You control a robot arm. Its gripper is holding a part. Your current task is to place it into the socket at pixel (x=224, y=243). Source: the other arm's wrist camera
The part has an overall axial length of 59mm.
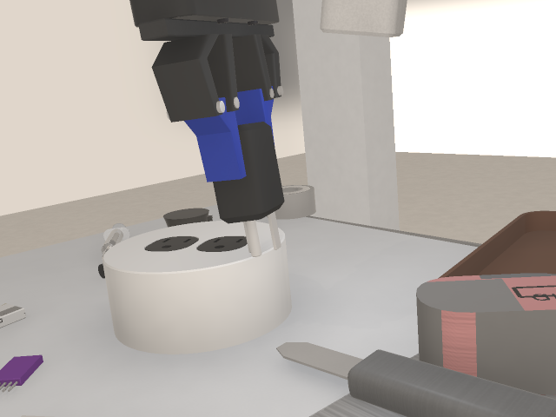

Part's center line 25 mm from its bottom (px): [251, 200]

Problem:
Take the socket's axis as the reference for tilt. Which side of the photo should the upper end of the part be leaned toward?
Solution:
The right.

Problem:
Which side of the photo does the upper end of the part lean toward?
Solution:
The left.

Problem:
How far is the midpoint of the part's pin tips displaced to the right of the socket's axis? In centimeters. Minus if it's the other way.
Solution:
1.75
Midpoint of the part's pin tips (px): [261, 252]

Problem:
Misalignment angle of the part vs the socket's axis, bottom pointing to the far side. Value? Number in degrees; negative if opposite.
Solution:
-5

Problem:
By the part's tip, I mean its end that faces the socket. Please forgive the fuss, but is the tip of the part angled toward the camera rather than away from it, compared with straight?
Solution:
Yes
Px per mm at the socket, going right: 2.0

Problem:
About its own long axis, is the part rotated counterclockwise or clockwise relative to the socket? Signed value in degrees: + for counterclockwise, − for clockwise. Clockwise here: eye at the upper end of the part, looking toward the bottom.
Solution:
0
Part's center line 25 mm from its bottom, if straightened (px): [256, 200]
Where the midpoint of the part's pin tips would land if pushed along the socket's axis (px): [261, 255]

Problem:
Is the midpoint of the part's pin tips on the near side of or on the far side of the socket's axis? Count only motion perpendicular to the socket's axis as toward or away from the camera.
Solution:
Near side

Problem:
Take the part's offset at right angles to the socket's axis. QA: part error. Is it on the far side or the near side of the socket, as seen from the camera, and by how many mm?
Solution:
Near side, 28.3 mm
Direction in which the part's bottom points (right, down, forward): [0.18, 0.98, 0.13]
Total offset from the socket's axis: 3.33 cm
